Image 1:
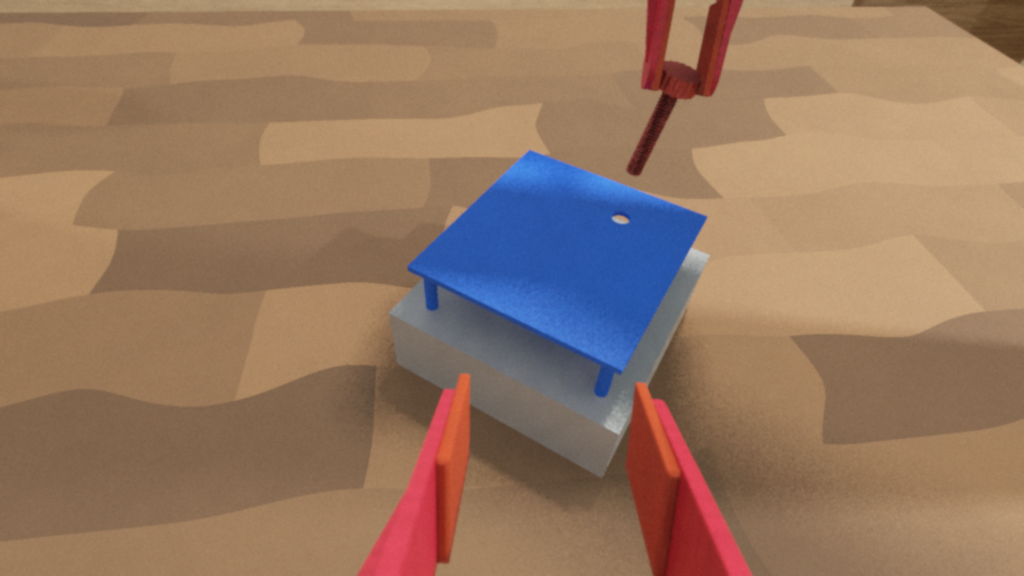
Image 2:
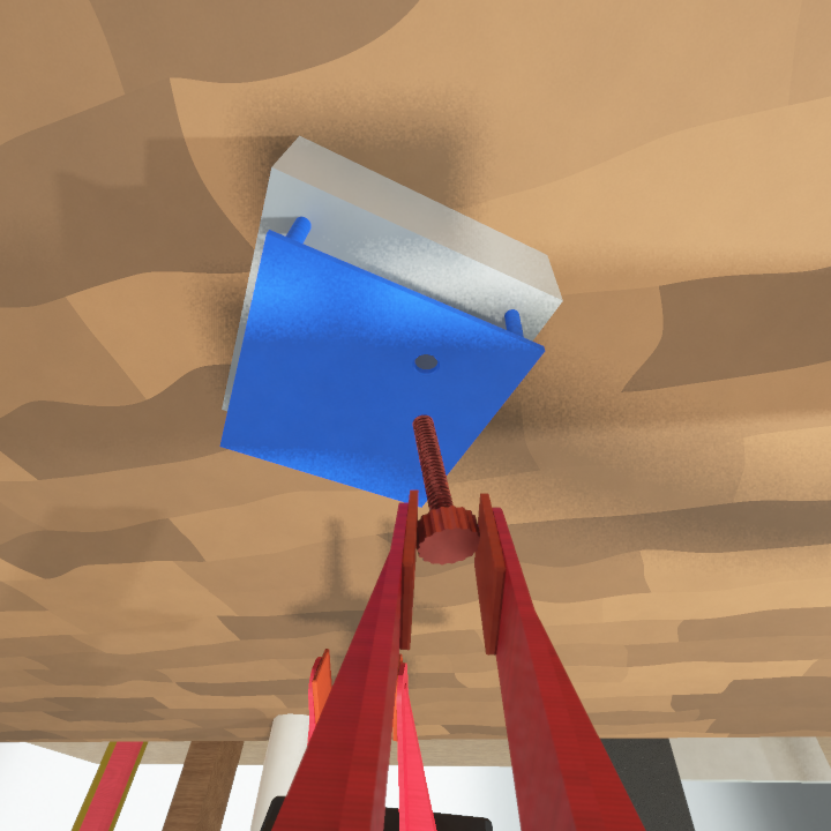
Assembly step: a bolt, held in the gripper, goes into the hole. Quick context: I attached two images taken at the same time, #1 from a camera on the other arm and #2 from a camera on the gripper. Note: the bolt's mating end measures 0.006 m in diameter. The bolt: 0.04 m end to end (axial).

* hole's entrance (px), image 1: (621, 216)
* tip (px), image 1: (633, 171)
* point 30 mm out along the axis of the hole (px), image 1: (637, 153)
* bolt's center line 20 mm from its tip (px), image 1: (655, 125)
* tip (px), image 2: (422, 422)
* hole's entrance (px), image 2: (426, 365)
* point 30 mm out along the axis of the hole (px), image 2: (422, 433)
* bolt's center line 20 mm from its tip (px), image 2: (434, 476)
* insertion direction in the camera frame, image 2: [0.05, -0.69, 0.72]
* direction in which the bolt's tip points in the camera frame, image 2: [-0.14, -0.67, 0.73]
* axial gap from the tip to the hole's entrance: 23 mm
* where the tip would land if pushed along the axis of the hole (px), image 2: (425, 370)
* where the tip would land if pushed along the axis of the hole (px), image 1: (621, 219)
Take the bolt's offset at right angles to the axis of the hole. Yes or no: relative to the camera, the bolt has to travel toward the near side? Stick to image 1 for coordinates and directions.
No
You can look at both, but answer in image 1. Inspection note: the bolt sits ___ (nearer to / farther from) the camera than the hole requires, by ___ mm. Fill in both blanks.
Nearer to, 2 mm
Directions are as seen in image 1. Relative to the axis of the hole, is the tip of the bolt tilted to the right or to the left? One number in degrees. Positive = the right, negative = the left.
-10
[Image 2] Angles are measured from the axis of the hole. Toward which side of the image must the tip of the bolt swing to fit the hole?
Right
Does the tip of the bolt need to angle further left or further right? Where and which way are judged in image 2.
Further right
